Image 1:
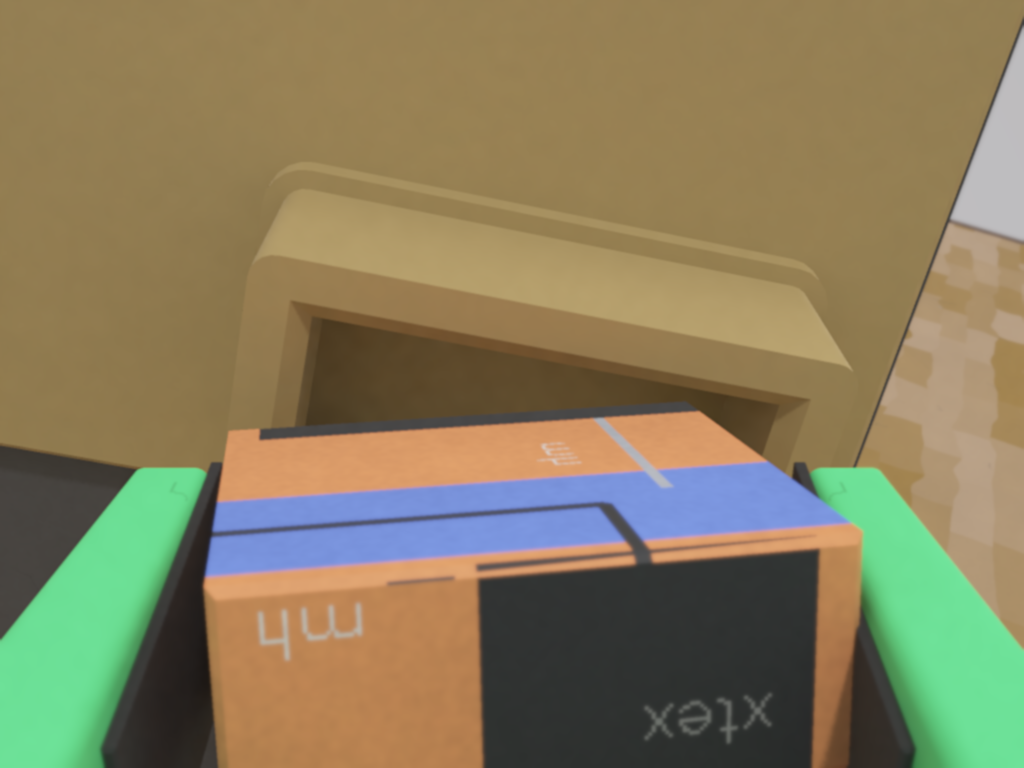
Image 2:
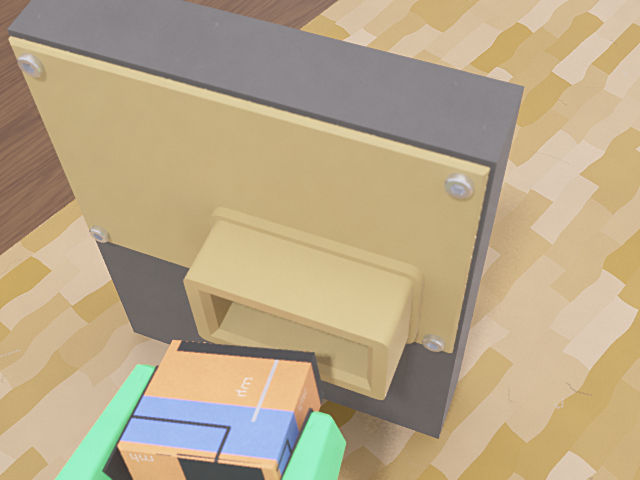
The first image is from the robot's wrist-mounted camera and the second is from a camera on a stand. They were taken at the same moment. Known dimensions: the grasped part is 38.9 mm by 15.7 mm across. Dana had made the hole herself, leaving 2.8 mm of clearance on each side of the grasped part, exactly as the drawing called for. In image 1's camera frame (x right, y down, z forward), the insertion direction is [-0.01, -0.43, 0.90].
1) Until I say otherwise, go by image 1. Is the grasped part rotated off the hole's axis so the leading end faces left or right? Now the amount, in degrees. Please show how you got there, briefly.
Leading end at (466, 502)
30 mm back along its center line: (534, 648)
If it were straight, that would be at (457, 743)
The difference has a component of 77.3 px right
At about 15.69 px/mm, that's 77.3 / 15.69 = 4.9 mm
Its rear end leans asin(4.9 / 30) = 9° that way, so its leading end points left
Final answer: left, 9°
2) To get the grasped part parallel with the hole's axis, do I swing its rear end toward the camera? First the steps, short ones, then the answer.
Leading end at (466, 502)
30 mm back along its center line: (534, 648)
If it were straight, that would be at (457, 743)
The difference has a component of 82.0 px toward the camera
At about 12.47 px/mm, that's 82.0 / 12.47 = 6.6 mm
Its rear end leans asin(6.6 / 30) = 13° that way, so its leading end points away from the camera
Final answer: no
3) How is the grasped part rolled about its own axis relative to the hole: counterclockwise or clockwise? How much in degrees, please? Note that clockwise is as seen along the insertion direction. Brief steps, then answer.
Across its leading end, its midline runs from (243, 519) to (676, 486)
Matched to the hole, that would run from (244, 473) to (671, 529)
So it's rolled about 12° counterclockwise
Final answer: counterclockwise, 12°
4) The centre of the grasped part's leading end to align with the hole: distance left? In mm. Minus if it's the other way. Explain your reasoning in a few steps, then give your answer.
Leading end at (466, 502), hole at (526, 470)
Gap along the axis ≈ 10.8 mm
Pushed straight in, it lands at (468, 443)
Its miss has a component of 57.7 px left
Scale that way ≈ 10.58 px/mm
Offset = 57.7 / 10.58 = 5.5 mm
Final answer: -5.5
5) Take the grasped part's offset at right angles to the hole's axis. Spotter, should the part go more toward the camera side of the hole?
No
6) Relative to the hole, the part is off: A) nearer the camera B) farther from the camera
A
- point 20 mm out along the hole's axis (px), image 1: (532, 592)
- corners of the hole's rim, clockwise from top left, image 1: (309, 324), (784, 414), (719, 600), (277, 524)
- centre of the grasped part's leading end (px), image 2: (248, 365)
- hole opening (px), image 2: (286, 341)
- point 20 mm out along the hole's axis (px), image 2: (256, 406)
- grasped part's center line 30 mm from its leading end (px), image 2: (209, 459)
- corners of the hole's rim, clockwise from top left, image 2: (205, 295), (365, 348), (364, 385), (215, 334)
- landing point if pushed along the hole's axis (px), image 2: (265, 331)
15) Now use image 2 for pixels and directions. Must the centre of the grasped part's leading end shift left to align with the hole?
no
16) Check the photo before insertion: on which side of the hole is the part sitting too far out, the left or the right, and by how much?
The left, 6.2 mm
